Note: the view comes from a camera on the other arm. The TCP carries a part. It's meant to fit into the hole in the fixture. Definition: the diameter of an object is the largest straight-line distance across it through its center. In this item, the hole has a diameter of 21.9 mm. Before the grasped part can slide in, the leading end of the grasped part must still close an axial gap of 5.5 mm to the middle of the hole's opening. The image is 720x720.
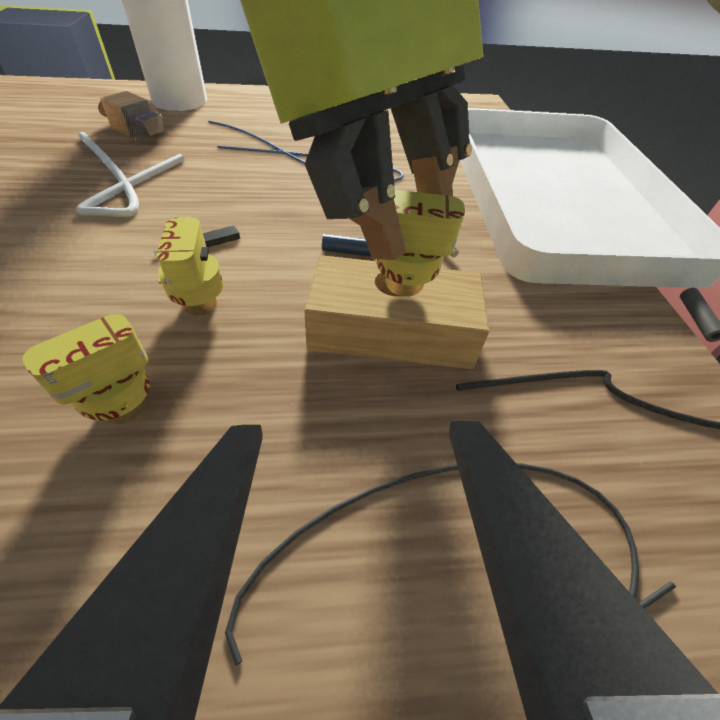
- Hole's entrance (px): (395, 282)
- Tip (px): (404, 283)
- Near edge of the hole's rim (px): (393, 296)
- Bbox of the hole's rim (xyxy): [374, 269, 416, 296]
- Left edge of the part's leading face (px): (386, 280)
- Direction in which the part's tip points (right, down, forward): [-0.06, 0.59, 0.81]
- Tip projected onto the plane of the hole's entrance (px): (402, 292)
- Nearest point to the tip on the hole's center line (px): (396, 274)
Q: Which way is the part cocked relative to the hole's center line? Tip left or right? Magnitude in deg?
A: 1° left
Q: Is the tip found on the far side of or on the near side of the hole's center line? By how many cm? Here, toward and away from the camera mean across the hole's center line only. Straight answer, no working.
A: 0.65 cm to the near side
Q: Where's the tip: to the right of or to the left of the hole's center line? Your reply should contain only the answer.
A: Right
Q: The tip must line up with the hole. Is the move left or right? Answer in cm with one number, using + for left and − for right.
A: 0.46
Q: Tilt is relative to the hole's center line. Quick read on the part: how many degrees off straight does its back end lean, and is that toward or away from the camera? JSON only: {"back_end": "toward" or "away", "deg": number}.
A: {"back_end": "toward", "deg": 3}
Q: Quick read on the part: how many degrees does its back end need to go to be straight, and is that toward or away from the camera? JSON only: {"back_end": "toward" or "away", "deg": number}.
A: {"back_end": "away", "deg": 3}
